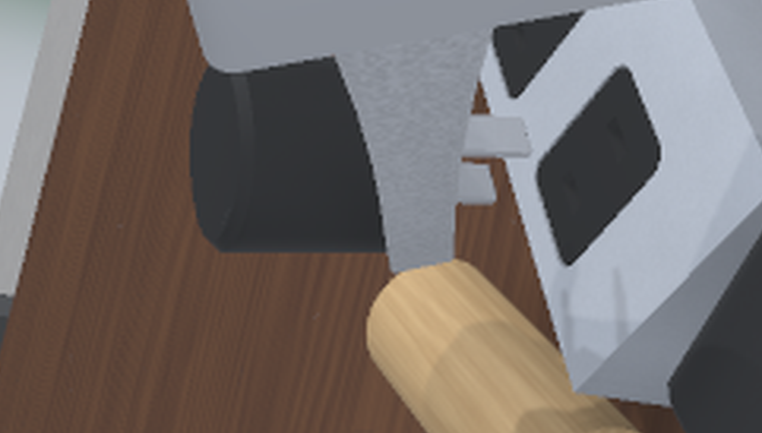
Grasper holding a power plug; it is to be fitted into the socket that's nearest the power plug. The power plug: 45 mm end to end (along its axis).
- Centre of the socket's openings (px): (593, 165)
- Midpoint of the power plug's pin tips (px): (509, 161)
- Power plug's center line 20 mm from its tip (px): (387, 156)
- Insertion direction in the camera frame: [0.80, 0.22, 0.56]
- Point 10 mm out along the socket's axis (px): (541, 151)
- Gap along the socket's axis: 13.3 mm
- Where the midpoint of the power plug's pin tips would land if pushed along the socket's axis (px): (579, 179)
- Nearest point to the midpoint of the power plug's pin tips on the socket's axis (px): (523, 147)
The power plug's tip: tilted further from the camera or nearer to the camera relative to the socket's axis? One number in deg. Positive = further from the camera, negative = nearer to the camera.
-2.5
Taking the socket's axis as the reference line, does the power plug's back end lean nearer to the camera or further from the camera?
Further
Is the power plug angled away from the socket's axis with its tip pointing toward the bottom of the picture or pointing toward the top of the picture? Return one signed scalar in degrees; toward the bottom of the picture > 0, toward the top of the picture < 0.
-10.7
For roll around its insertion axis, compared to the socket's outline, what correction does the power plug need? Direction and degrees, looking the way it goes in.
Counterclockwise 8.9°
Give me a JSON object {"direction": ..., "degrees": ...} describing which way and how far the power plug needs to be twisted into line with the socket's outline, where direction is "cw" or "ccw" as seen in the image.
{"direction": "ccw", "degrees": 8.9}
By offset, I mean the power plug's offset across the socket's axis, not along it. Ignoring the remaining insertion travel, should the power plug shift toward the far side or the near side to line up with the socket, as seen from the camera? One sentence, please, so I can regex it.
It should shift toward the near side.
